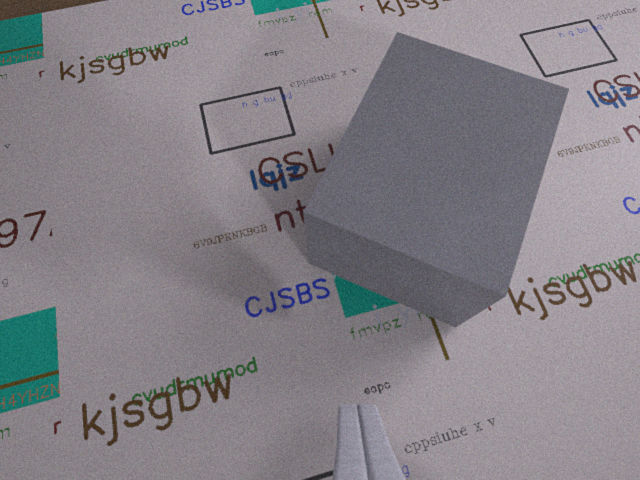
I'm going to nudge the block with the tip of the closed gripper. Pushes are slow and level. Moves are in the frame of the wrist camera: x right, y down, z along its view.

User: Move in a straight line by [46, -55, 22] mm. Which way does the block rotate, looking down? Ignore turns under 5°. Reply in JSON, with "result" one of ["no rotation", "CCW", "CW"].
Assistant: {"result": "CCW"}

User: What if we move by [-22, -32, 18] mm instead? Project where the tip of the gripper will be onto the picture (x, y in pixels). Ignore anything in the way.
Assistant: [282, 291]
